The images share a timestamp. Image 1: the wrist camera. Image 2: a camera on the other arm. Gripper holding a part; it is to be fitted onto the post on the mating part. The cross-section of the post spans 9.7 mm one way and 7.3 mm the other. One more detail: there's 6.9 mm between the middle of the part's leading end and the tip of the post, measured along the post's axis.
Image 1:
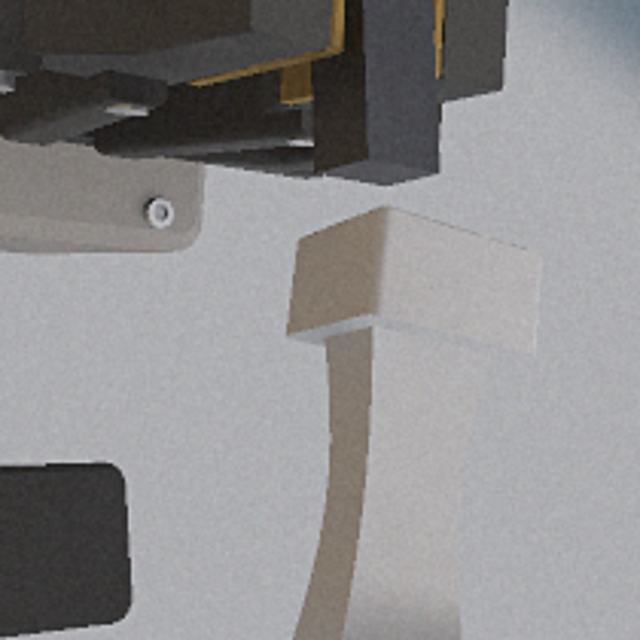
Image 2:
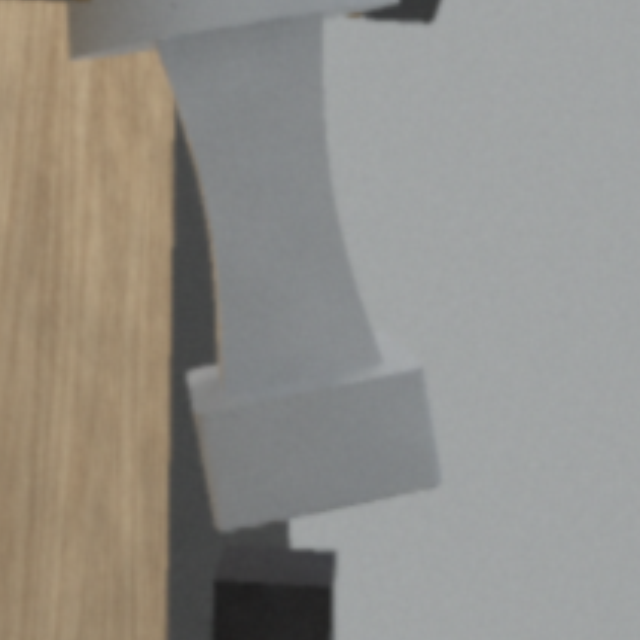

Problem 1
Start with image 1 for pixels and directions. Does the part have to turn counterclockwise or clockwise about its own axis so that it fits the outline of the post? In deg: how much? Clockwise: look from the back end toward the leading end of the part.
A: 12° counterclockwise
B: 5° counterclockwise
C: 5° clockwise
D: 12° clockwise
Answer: D
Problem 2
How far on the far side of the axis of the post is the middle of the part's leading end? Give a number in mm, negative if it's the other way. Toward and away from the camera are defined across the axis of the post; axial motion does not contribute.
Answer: 1.1
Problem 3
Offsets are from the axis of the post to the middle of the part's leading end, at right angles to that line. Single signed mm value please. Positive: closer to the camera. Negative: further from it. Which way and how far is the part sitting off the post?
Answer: -1.1
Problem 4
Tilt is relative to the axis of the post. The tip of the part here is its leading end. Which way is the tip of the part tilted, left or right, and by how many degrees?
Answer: Right, 8 degrees
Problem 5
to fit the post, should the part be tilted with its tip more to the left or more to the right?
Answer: left
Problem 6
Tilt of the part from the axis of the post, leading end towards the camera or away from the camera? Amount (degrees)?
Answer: Away, 8°
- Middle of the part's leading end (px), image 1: x=418, y=246
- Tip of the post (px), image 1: x=377, y=173
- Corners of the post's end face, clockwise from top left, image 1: x=313, y=173, x=368, y=159, x=440, y=173, x=386, y=186
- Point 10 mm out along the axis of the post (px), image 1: x=381, y=278
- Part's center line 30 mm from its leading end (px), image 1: x=385, y=570
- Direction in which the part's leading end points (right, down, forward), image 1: [0.11, -0.96, 0.26]
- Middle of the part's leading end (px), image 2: x=318, y=479
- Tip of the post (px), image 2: x=276, y=564
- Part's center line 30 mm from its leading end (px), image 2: x=254, y=129
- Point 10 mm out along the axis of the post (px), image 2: x=278, y=450
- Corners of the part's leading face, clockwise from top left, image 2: x=206, y=474, x=402, y=432, x=447, y=486, x=217, y=536
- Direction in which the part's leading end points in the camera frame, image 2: [0.18, 0.98, 0.12]
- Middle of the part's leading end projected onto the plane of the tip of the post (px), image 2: x=316, y=557
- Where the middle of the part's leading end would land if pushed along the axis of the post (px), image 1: x=415, y=174
